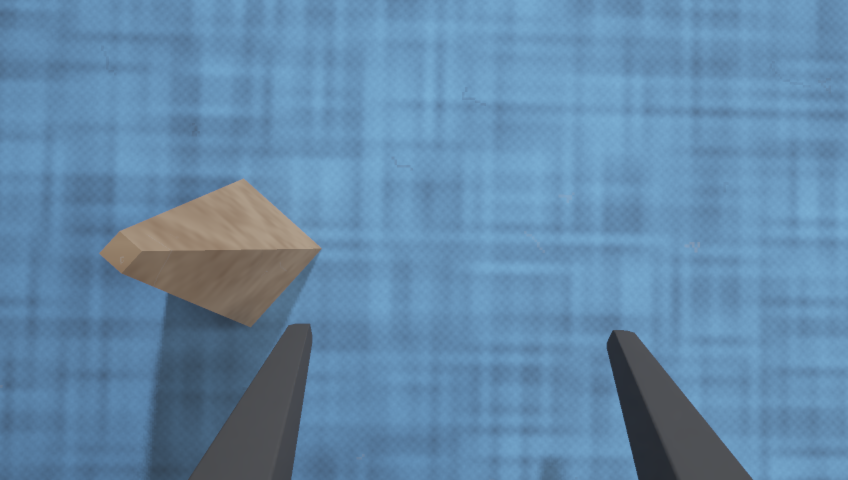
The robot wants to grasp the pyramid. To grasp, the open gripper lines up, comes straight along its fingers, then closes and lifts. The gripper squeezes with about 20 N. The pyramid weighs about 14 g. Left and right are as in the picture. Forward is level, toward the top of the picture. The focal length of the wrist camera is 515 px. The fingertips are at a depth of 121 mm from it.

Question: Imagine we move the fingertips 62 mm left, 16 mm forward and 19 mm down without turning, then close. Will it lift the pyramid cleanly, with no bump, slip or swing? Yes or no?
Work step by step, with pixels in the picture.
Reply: Open fingertips: (89, 262) and (353, 268)
Their height above the table: 8 mm
Way in: clear.
The fingers overlap it by 18 mm from their tips.
They meet a corner or a slope.
That's too steep for friction to hold.
Answer: No

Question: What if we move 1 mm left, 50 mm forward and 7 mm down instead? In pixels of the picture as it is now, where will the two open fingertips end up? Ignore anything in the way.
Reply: (312, 125) and (592, 134)

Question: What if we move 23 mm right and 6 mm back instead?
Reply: (408, 356) and (703, 361)
